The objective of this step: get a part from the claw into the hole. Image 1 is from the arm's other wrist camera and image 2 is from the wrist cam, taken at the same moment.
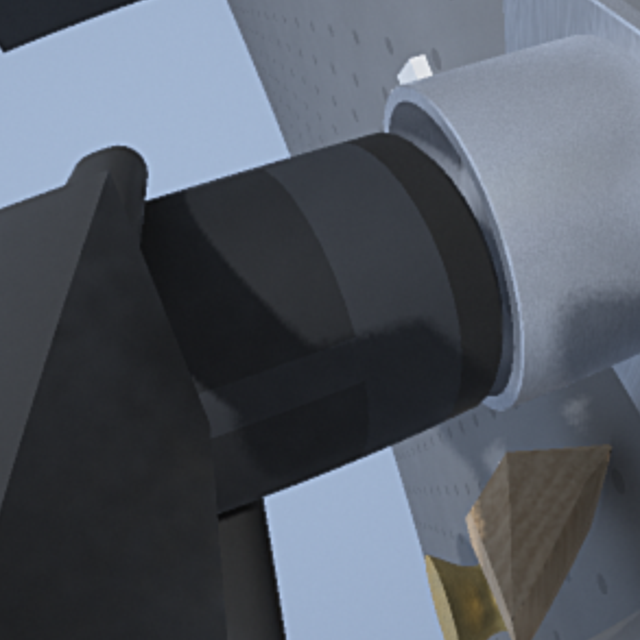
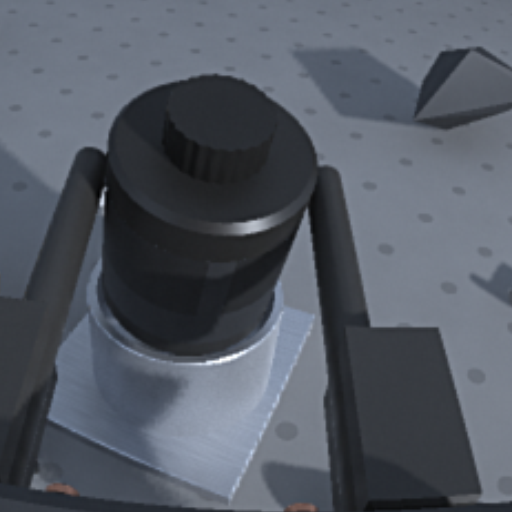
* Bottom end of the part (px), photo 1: (421, 271)
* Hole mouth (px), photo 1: (444, 250)
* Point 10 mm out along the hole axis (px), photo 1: (399, 265)
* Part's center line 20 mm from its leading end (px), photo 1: (330, 305)
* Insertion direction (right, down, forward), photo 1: [0.94, -0.31, -0.12]
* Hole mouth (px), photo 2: (185, 288)
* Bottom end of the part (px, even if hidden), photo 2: (185, 283)
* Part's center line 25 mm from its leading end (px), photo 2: (195, 239)
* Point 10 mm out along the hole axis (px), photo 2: (187, 267)
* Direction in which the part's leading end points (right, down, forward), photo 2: [-0.14, 0.75, 0.64]
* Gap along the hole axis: 7.2 mm
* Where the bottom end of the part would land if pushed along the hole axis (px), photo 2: (184, 298)
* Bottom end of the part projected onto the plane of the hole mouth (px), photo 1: (454, 260)
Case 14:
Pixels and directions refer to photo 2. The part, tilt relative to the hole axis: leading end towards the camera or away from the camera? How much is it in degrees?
13 degrees away
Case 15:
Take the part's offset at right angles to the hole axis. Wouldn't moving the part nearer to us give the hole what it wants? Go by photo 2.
No
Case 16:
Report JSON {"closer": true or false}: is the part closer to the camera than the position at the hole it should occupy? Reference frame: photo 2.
{"closer": true}
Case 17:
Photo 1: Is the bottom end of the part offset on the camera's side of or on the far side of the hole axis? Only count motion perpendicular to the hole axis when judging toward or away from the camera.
Camera's side
